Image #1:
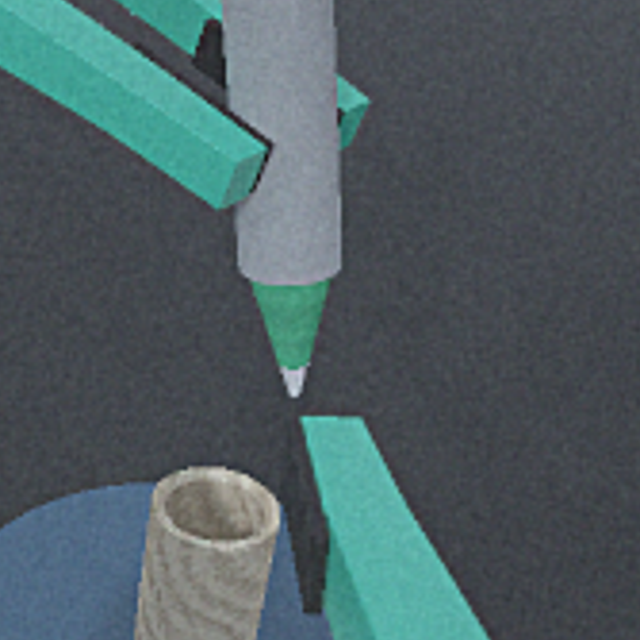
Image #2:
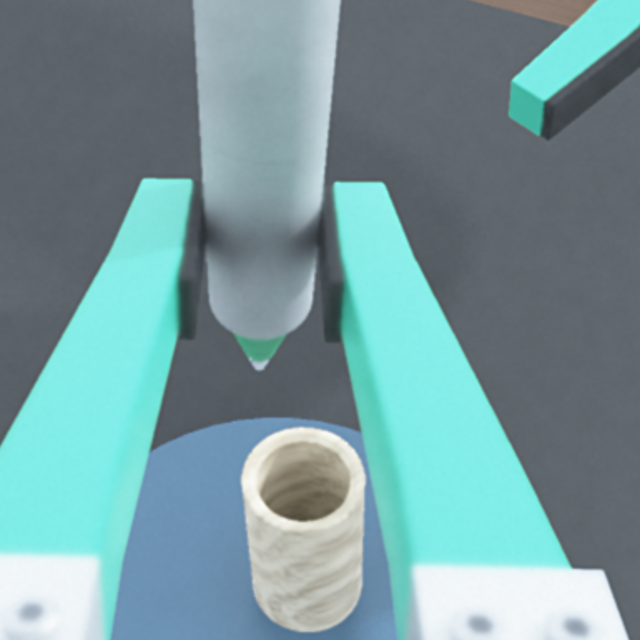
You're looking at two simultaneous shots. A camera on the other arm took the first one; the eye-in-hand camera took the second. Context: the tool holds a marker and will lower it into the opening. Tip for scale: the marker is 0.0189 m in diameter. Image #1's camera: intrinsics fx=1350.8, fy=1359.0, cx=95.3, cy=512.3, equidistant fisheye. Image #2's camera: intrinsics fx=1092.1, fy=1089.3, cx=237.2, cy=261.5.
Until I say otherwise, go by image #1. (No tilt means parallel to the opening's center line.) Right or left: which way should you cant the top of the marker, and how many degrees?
Right, 10.7 degrees
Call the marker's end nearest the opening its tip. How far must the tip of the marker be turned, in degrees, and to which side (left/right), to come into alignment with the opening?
10.7 degrees, left
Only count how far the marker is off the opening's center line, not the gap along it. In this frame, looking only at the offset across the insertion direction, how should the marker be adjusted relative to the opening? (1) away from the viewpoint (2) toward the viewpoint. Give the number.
2
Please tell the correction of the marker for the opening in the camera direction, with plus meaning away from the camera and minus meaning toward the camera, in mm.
-2.6 mm
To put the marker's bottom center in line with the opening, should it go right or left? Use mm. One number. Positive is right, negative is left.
-11.4
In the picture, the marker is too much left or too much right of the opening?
Too much right
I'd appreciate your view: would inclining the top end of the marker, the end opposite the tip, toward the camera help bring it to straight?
Yes
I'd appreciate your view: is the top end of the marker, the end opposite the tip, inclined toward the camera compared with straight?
No
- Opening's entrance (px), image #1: (216, 505)
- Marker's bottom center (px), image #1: (294, 393)
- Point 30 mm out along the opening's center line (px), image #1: (236, 379)
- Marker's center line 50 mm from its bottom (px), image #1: (284, 144)
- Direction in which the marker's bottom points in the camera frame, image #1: [0.10, 0.83, 0.55]
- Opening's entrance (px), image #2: (302, 476)
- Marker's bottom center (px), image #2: (259, 366)
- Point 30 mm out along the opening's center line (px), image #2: (299, 390)
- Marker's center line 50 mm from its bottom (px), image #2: (262, 219)
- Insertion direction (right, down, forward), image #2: [0.06, 0.70, 0.71]
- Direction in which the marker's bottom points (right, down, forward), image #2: [0.01, 0.56, 0.83]
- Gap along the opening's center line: 27.5 mm
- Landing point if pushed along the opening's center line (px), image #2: (265, 445)
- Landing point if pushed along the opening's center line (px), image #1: (272, 507)
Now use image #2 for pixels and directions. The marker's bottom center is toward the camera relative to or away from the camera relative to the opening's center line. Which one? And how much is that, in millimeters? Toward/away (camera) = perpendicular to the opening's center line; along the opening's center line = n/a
Away, 8.8 mm
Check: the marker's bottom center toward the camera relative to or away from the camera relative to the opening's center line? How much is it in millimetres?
Away, 8.8 mm
